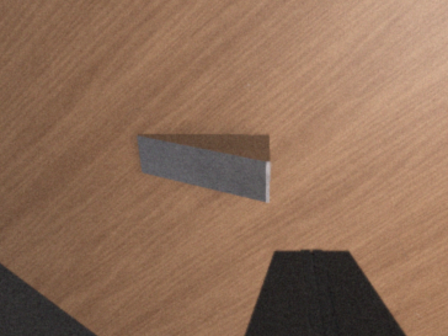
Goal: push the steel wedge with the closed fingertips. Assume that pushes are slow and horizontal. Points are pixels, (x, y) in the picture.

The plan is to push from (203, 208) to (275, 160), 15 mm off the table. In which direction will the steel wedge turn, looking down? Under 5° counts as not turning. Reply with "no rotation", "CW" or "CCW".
CCW
